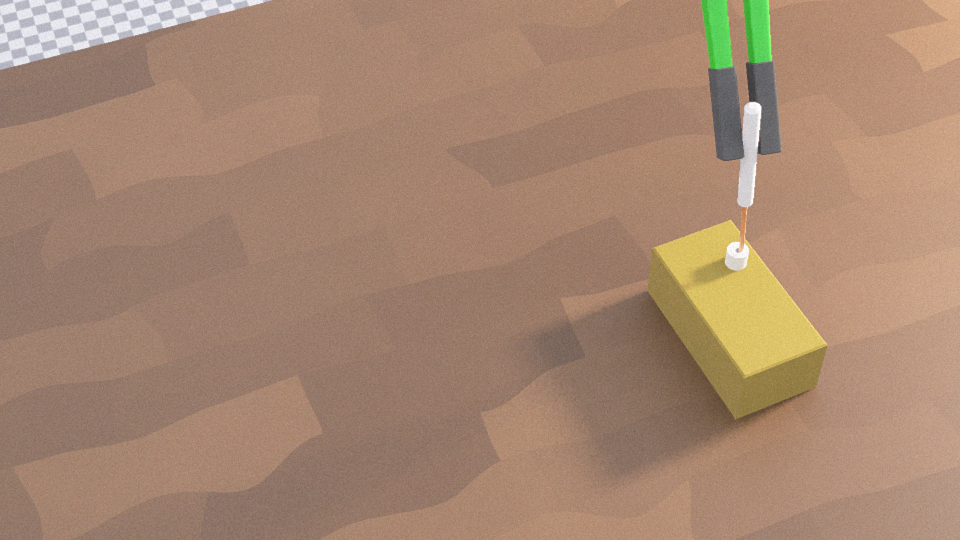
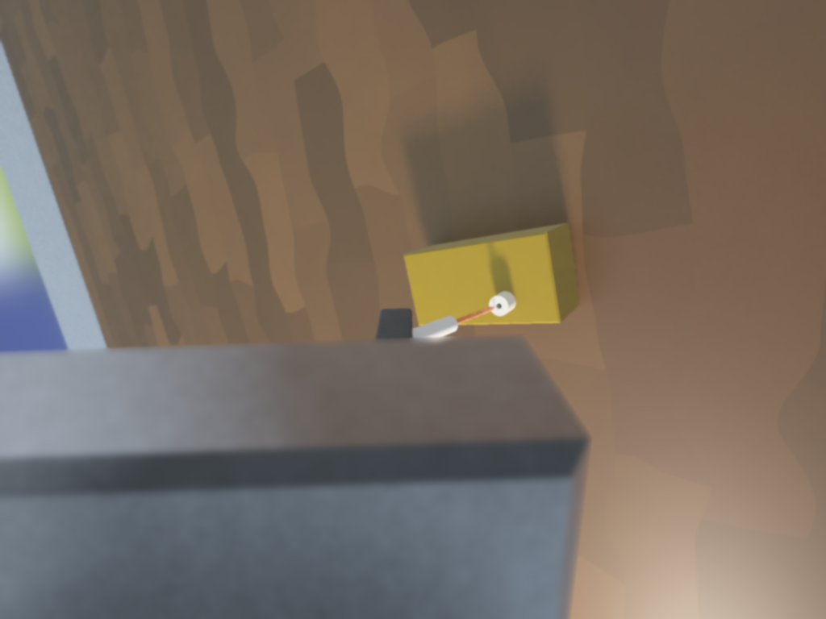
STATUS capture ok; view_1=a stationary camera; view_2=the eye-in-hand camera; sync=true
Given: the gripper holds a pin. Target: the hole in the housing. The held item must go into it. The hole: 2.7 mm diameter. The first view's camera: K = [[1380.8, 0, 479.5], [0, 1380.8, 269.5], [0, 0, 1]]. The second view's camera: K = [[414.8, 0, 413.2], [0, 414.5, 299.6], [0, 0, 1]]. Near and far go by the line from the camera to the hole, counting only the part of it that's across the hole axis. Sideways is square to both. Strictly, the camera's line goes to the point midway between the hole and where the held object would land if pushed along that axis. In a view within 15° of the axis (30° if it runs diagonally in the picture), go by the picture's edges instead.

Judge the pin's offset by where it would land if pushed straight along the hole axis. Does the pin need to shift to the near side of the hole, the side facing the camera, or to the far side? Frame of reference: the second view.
near

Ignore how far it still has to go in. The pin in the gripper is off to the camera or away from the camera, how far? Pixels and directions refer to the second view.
Away from the camera, 2 mm.

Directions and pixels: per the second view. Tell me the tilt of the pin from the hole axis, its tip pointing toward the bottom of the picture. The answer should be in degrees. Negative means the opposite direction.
+6

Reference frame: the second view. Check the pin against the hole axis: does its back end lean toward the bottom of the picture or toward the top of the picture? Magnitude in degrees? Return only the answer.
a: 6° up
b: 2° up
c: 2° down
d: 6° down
a
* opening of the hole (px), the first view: x=738, y=250
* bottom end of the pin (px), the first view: x=741, y=252
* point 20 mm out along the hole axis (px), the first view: x=743, y=217
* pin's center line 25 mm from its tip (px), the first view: x=744, y=215
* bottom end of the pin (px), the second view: x=494, y=307
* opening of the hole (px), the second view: x=498, y=305
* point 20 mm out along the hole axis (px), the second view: x=477, y=319
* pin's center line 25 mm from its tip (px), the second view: x=464, y=318
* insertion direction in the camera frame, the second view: [0.59, -0.27, 0.76]
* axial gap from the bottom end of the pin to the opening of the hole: 0 mm
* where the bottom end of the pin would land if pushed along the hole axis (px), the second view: x=495, y=307
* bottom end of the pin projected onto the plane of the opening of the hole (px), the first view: x=741, y=252
